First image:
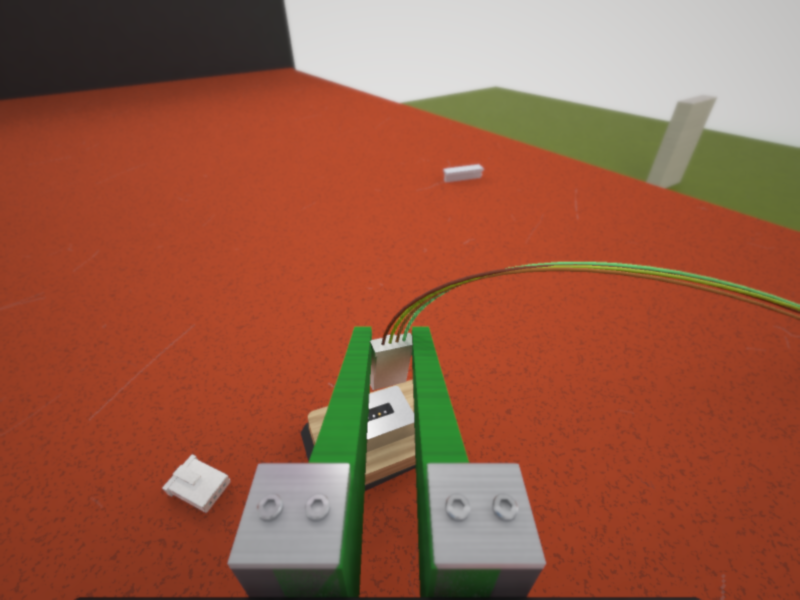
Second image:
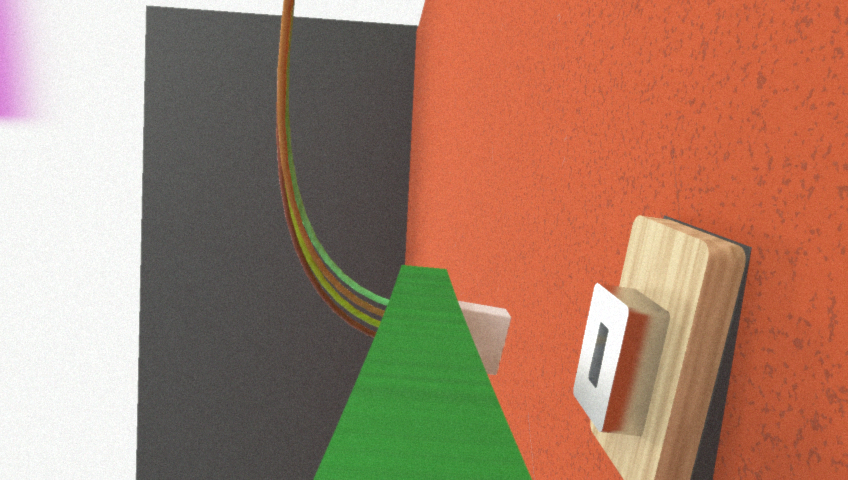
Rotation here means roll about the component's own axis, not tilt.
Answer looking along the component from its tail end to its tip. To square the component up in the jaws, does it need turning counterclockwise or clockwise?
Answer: Clockwise

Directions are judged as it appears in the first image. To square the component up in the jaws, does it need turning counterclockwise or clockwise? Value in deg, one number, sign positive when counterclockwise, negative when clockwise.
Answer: -22

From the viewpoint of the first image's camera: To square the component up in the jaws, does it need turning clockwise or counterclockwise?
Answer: Clockwise

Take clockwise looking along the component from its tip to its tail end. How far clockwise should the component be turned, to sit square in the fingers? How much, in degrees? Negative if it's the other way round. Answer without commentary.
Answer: -22
